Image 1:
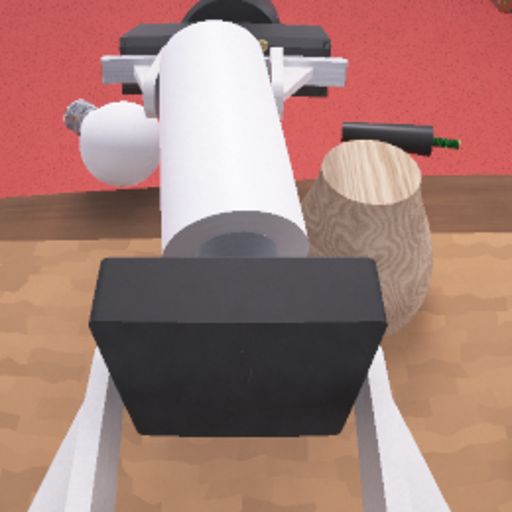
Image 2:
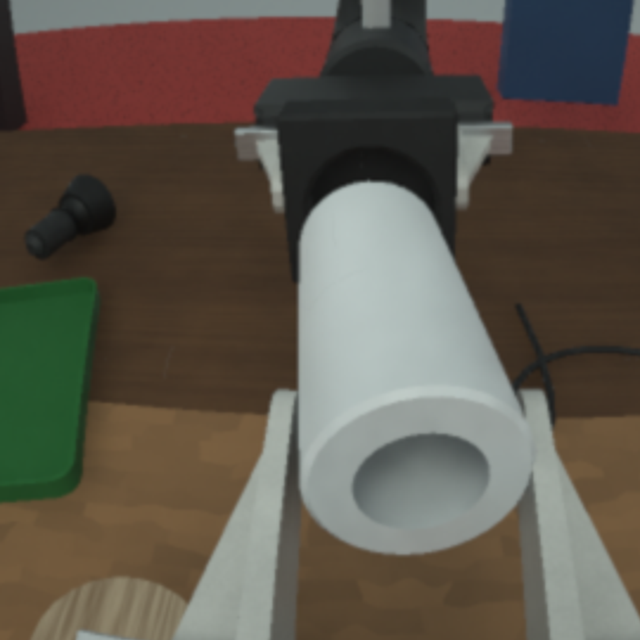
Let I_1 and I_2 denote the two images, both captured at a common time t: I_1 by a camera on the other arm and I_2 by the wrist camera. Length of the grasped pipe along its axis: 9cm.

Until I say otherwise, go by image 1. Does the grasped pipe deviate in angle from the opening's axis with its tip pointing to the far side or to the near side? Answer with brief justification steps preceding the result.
Tip at (236, 258)
50 mm back along its center line: (220, 132)
If it were straight, that would be at (237, 139)
The difference has a component of 8.0 px to the near side
At about 2.39 px/mm, that's 8.0 / 2.39 = 3.3 mm
Its back end leans asin(3.3 / 50) = 4° that way, so its tip points to the far side
=> far side

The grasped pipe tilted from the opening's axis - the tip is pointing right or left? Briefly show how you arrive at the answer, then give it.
Tip at (236, 258)
50 mm back along its center line: (220, 132)
If it were straight, that would be at (237, 139)
The difference has a component of 17.3 px left
At about 3.06 px/mm, that's 17.3 / 3.06 = 5.7 mm
Its back end leans asin(5.7 / 50) = 7° that way, so its tip points right
=> right
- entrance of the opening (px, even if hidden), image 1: (236, 335)
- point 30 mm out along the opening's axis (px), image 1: (236, 240)
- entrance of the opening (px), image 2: (371, 211)
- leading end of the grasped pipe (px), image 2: (370, 248)
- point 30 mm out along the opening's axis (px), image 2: (369, 259)
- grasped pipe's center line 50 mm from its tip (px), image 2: (391, 349)
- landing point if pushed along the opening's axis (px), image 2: (372, 210)
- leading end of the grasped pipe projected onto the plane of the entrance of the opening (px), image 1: (235, 335)

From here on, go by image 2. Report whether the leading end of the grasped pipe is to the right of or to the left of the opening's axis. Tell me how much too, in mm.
right, 0.1 mm
